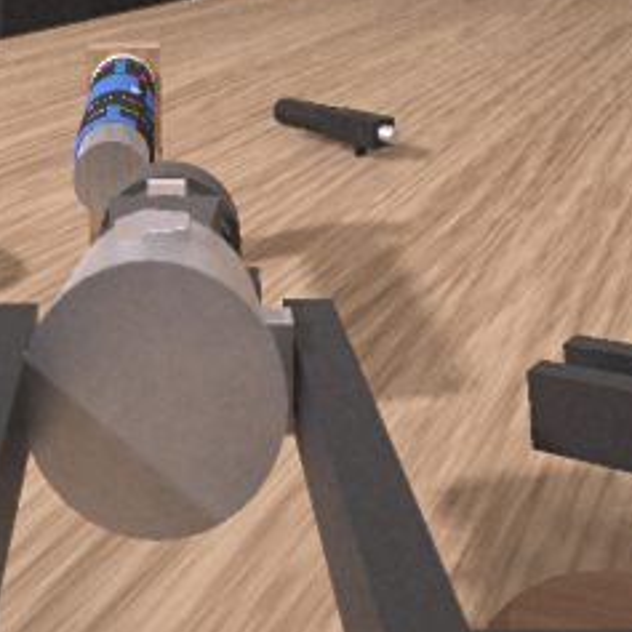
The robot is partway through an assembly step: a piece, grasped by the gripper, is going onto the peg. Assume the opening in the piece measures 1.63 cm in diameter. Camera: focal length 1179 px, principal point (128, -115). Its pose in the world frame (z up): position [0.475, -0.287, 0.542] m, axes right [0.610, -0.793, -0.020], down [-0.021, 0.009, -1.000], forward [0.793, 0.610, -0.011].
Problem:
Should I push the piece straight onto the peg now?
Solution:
Not yet. Swing the piece's rear end 3 degrees right, pivoting on its leading end. Shift the piece 11.9 mm left and 1.2 mm toward the bottom of the picture. Then slide it straight on.
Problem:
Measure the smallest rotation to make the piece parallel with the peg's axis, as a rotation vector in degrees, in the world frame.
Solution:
[0, 0, 3]
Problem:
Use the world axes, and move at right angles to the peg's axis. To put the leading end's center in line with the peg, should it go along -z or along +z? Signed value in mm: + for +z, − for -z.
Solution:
-0.9
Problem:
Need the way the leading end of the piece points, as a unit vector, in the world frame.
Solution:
[0.83, 0.55, 0.00]
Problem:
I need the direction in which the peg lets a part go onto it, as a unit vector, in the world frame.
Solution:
[0.80, 0.59, 0.00]
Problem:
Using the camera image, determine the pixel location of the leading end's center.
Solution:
(171, 228)
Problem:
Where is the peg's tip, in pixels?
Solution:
(111, 179)
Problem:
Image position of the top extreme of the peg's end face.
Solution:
(111, 140)
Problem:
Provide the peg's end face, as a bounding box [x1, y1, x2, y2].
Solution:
[73, 141, 149, 217]
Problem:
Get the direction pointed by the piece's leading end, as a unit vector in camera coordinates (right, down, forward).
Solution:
[0.07, -0.02, 1.00]
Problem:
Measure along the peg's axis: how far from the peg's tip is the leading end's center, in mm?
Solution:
Hard to tell when looking along the axis: roughly 14 to 41 mm. A look from the side would help.
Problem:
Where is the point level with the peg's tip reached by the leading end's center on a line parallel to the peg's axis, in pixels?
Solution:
(168, 174)
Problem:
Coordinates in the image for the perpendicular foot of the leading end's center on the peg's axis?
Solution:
(103, 234)
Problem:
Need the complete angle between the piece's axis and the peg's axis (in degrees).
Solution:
3
